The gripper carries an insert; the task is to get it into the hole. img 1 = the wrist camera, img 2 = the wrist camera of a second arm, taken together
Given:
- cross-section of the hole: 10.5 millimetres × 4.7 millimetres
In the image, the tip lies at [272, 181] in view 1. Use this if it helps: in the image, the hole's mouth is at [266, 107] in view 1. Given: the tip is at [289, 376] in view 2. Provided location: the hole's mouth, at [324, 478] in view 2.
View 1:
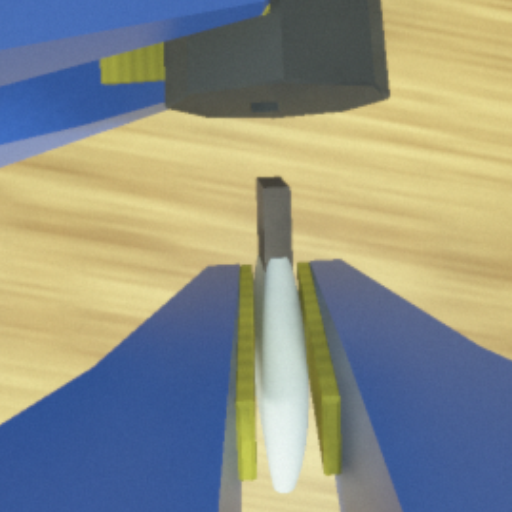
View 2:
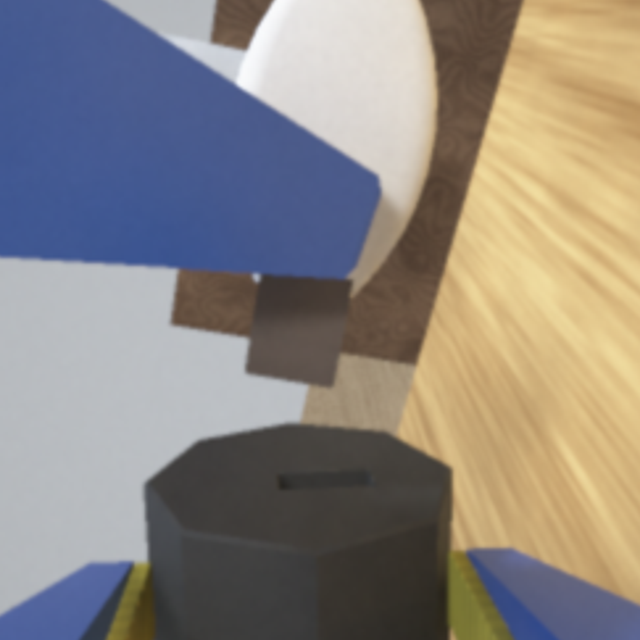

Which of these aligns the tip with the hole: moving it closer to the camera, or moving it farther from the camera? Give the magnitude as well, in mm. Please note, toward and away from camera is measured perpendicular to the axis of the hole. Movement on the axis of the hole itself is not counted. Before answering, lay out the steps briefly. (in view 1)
View 1: tip at [272, 181], hole at [266, 107]
View 2: tip at [289, 376], hole at [324, 478]
Let g be the gap along the axis, d the offset away from view 1's camera, and s the offset to the right in view 1
s ≈ 0.4 mm
In view 1 it looks 11.3 mm out along the axis: 0.99 g + 0.15 d = 11.3
In view 2 it looks -3.8 mm across the axis (right is positive): 0.99 d - 0.14 s = -3.8
Solving: g = 12.0 mm, d = -3.8 mm
So: 3.8 mm farther
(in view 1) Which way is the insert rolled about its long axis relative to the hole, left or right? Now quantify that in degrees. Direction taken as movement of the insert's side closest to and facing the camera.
6° right
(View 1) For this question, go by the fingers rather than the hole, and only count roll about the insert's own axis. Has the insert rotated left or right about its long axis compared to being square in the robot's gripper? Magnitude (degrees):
6° right
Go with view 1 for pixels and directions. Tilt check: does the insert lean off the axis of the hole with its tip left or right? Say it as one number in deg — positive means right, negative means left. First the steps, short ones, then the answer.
Tip at [272, 181]
30 mm back along its center line: [278, 382]
If it were straight, that would be at [282, 400]
The difference has a component of 3.8 px left
At about 6.9 px/mm, that's 3.8 / 6.9 = 0.6 mm
Its back end leans asin(0.6 / 30) = 1° that way, so its tip points right
So: +1
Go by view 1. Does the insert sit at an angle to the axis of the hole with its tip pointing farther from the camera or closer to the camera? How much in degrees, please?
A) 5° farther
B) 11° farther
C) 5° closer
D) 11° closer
D
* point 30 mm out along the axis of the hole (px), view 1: [275, 303]
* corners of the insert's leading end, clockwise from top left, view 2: [249, 365], [330, 378], [331, 388], [246, 374]
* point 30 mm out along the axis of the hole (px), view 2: [321, 210]
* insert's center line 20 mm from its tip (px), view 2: [320, 194]
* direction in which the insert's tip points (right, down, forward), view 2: [-0.16, 0.97, 0.19]
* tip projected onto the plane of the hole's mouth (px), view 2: [291, 478]
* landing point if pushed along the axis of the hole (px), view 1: [268, 103]
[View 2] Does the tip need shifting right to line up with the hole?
yes
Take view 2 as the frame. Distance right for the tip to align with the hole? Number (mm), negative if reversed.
+3.8
